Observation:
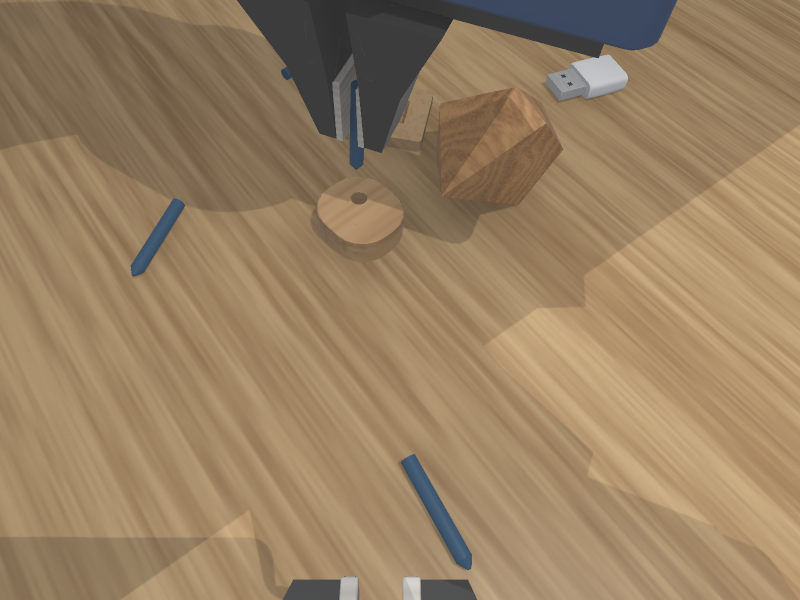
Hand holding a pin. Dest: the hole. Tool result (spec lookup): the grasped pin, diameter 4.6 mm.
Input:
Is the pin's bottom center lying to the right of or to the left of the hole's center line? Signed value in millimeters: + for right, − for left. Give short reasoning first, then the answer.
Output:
Bottom at (356, 168), hole at (358, 197)
Gap along the axis ≈ 12.7 mm
Pushed straight in, it lands at (357, 195)
Its miss has a component of 1.8 px left
Scale that way ≈ 2.94 px/mm
Offset = 1.8 / 2.94 = 0.6 mm
Answer: -0.6

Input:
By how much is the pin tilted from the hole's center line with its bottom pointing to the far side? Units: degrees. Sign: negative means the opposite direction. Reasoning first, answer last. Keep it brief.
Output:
If it were straight, the pin would be seen about 44° from end-on
It's seen about 46° from end-on
Its upper end leans 46 - 44 = 2° to the far side, so its bottom points to the near side
Answer: -2

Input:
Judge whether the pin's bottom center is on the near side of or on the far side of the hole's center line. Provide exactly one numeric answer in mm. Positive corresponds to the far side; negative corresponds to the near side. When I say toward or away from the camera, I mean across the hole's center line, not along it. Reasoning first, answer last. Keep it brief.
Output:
Bottom at (356, 168), hole at (358, 197)
Gap along the axis ≈ 12.7 mm
Pushed straight in, it lands at (357, 195)
Its miss has a component of 2.7 px to the far side
Scale that way ≈ 2.22 px/mm
Offset = 2.7 / 2.22 = 1.2 mm
Answer: +1.2

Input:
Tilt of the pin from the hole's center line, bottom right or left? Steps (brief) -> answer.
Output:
Bottom at (356, 168)
10 mm back along its center line: (357, 145)
If it were straight, that would be at (355, 145)
The difference has a component of 1.4 px right
At about 3.23 px/mm, that's 1.4 / 3.23 = 0.4 mm
Its upper end leans asin(0.4 / 10) = 2° that way, so its bottom points left
Answer: left

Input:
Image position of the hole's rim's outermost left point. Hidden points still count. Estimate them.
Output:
(350, 198)

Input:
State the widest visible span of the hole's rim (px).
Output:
16 px

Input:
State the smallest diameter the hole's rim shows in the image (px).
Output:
12 px

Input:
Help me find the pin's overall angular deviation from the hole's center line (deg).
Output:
3 degrees
